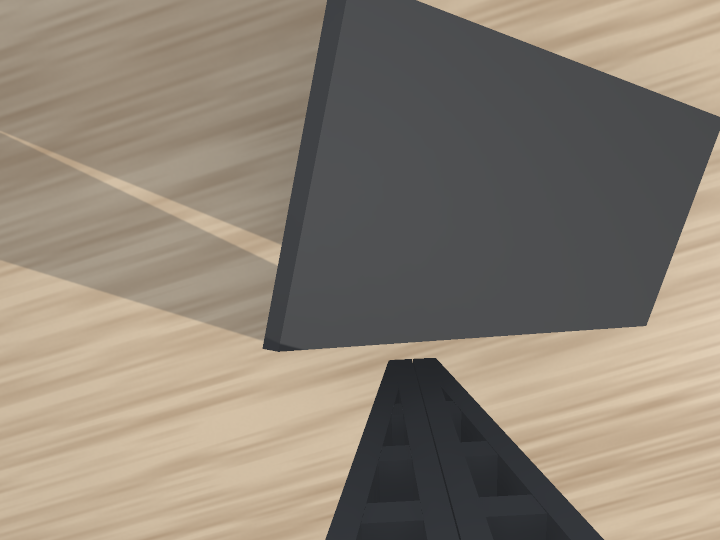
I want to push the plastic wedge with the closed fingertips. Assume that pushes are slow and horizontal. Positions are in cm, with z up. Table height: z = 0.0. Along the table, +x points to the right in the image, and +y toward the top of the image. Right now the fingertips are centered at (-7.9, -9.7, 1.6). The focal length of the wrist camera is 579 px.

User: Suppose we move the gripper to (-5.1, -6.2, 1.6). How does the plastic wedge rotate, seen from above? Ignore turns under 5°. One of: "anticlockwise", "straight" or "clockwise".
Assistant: anticlockwise
